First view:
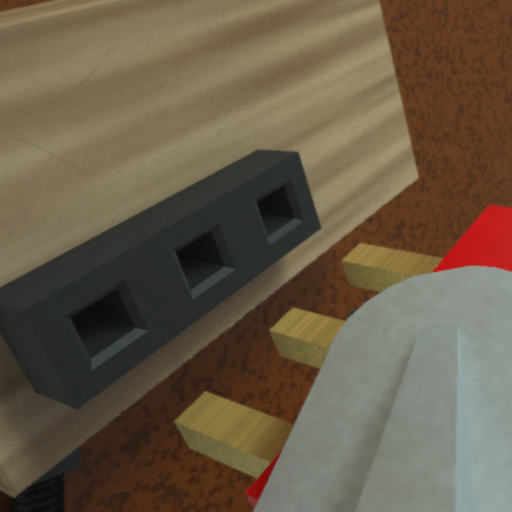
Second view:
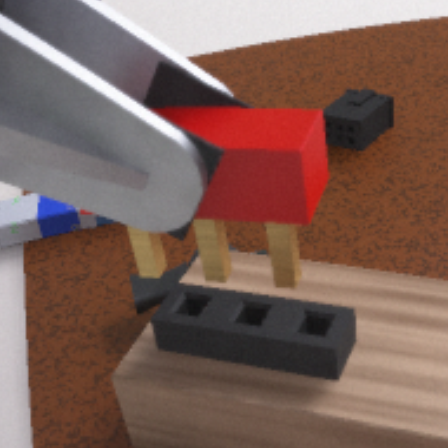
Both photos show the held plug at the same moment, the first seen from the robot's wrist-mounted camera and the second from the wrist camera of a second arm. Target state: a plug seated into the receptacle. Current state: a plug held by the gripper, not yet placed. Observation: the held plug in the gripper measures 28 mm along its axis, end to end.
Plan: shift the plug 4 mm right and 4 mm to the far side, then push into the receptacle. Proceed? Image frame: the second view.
Not yet. Roll the plug 5° clockwise, as seen from its back end. Then make that move, and push it straight in.
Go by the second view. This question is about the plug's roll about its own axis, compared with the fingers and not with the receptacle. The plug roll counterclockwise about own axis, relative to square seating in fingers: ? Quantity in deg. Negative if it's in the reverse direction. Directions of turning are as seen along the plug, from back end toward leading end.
0
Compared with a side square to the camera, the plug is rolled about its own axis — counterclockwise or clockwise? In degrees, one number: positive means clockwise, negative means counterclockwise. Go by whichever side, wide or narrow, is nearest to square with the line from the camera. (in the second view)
+25
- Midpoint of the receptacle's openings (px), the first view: (205, 260)
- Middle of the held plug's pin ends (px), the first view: (286, 331)
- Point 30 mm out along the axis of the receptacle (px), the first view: (425, 300)
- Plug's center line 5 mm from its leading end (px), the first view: (322, 341)
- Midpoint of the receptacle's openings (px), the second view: (251, 313)
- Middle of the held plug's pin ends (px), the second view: (219, 275)
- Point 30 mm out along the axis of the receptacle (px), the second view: (229, 166)
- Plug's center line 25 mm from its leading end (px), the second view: (193, 144)
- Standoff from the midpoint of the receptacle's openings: 12 mm
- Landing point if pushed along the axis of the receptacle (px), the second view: (228, 331)
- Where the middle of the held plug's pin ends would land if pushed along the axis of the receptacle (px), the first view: (209, 312)
